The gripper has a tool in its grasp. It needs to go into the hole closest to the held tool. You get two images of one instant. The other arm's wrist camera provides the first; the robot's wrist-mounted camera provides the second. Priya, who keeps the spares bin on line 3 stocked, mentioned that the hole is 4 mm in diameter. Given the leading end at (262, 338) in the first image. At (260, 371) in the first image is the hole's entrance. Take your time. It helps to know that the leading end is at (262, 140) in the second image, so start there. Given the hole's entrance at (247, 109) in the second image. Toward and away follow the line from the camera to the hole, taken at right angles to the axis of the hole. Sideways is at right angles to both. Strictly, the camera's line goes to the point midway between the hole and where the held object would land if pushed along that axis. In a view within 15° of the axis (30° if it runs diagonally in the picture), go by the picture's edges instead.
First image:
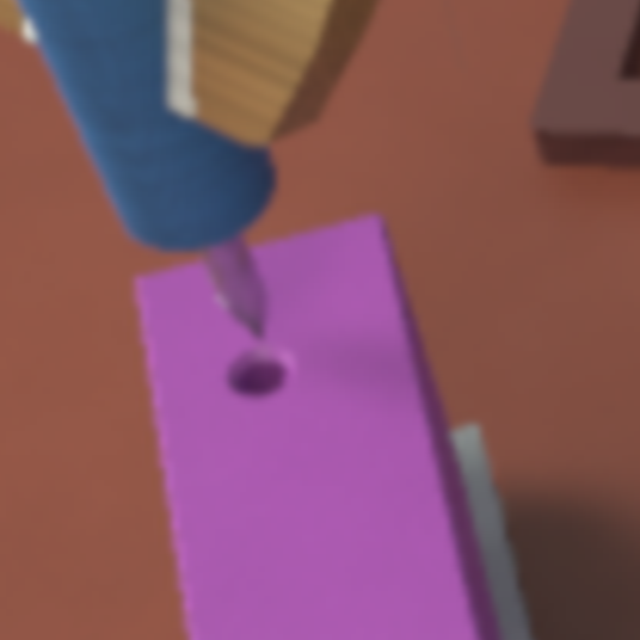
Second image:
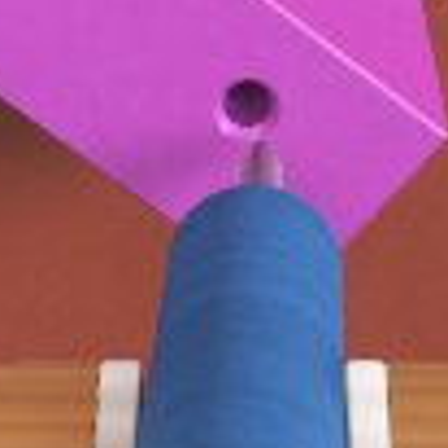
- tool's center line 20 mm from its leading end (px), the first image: (192, 178)
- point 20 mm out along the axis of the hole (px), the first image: (195, 199)
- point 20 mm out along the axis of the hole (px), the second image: (245, 255)
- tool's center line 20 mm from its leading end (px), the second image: (253, 276)
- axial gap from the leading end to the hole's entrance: 1.3 mm
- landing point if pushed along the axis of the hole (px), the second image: (262, 131)
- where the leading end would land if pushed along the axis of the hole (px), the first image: (266, 349)
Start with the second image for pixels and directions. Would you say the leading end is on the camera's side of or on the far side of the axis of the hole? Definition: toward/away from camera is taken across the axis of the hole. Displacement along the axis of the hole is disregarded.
far side
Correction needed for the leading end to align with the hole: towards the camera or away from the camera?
towards
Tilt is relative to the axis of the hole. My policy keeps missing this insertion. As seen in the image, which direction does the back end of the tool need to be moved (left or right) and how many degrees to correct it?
Right, 2.1 degrees
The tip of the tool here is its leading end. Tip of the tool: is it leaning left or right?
Right.
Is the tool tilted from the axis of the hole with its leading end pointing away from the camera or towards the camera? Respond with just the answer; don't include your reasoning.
away
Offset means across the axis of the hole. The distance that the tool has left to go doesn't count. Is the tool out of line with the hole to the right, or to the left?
right
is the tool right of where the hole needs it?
yes
